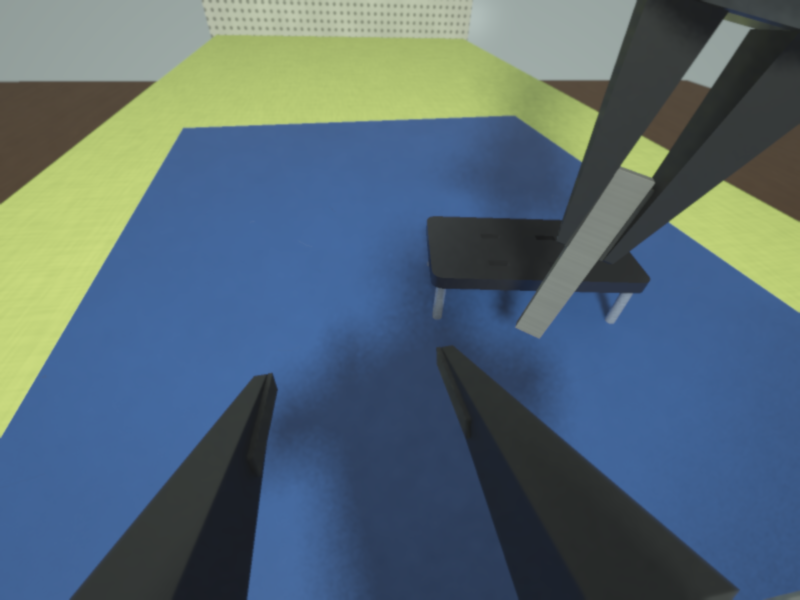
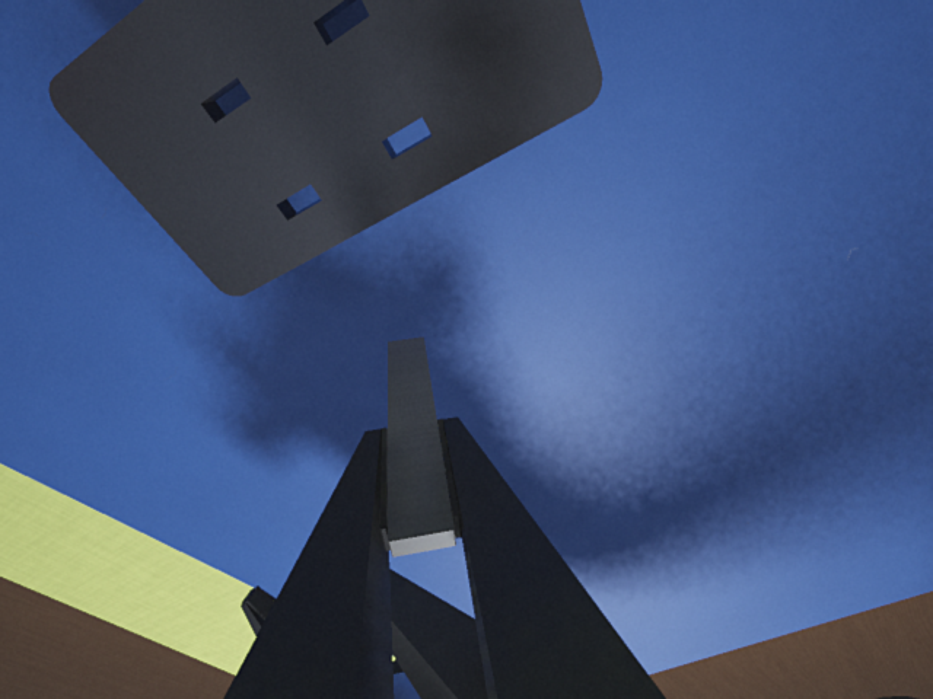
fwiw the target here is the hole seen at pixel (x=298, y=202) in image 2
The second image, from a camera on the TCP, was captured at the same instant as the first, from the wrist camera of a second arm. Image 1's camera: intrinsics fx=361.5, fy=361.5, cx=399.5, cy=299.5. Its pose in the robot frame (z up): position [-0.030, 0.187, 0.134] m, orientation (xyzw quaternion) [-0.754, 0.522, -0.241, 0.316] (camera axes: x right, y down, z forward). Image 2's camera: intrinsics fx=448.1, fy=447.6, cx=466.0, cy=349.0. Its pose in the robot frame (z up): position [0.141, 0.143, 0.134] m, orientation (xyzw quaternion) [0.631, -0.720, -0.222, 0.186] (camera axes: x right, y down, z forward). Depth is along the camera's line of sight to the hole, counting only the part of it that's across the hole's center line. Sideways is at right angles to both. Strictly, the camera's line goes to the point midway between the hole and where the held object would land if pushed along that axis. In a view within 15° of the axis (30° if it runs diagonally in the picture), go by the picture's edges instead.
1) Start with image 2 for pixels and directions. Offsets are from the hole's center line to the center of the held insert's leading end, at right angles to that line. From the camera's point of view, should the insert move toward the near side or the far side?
Toward the near side.

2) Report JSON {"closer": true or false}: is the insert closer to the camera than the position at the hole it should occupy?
{"closer": false}

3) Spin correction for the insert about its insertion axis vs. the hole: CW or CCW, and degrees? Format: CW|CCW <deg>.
CCW 23.7

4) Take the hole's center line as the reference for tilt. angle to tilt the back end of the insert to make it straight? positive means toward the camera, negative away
-9.3°

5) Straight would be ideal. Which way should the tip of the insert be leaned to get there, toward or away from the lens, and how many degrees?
Toward the lens, 9.3°

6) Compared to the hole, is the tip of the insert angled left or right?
Left.

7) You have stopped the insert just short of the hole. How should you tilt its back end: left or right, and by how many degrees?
Left, 5.5°

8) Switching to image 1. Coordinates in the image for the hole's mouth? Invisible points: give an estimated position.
(499, 263)

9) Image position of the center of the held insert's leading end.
(527, 330)

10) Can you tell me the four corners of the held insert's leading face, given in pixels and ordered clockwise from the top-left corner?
(516, 321), (540, 332), (539, 338), (514, 327)

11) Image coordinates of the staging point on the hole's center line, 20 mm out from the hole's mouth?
(509, 226)

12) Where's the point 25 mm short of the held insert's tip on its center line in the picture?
(560, 282)

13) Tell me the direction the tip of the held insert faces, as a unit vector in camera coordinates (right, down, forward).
[-0.22, 0.71, 0.67]

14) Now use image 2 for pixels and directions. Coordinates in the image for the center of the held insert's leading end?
(406, 345)

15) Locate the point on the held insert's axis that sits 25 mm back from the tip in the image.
(411, 396)

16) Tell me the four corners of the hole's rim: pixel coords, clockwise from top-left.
(275, 205), (310, 184), (321, 200), (287, 220)

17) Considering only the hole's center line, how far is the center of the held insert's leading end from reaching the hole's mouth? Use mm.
1.1 mm

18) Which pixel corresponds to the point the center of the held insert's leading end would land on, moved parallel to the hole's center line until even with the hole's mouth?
(407, 342)

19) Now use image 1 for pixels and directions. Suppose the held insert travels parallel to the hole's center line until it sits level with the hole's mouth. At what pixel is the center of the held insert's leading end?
(526, 332)

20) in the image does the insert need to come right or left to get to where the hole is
left

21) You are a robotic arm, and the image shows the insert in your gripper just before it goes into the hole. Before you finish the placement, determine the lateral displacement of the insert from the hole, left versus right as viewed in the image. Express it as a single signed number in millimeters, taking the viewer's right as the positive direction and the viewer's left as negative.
+19.9 mm

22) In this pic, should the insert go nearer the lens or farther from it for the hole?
Farther

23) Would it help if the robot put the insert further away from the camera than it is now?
Yes
